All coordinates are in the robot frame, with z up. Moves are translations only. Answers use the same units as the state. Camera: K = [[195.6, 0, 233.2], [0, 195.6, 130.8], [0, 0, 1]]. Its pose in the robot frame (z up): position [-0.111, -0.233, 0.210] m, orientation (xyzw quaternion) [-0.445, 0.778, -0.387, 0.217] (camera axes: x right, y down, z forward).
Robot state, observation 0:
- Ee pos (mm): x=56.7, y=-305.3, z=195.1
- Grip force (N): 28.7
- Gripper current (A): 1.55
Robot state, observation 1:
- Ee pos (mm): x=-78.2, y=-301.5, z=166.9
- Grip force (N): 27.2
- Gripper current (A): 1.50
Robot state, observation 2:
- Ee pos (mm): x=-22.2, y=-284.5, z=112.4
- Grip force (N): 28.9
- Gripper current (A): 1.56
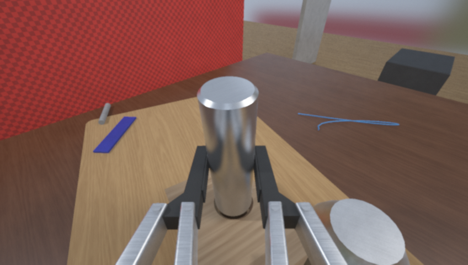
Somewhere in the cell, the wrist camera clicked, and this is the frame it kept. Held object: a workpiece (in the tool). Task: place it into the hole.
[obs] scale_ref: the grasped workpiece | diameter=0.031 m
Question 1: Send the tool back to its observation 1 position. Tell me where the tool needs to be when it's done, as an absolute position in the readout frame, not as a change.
x=-78.2, y=-301.5, z=166.9
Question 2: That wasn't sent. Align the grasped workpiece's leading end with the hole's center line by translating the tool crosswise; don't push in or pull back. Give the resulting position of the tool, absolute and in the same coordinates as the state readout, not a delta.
x=-19.8, y=-286.1, z=112.4
